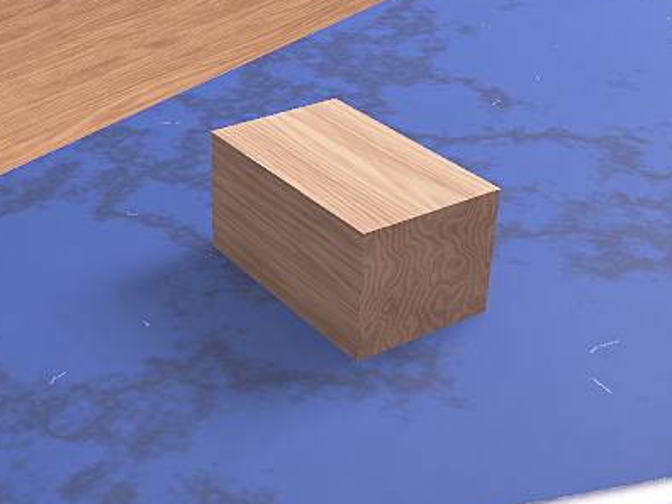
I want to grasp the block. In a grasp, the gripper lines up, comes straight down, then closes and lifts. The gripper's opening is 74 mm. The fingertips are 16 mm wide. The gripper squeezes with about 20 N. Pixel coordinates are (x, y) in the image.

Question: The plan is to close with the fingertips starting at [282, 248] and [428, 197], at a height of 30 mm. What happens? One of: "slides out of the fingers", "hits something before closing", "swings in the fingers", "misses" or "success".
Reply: success
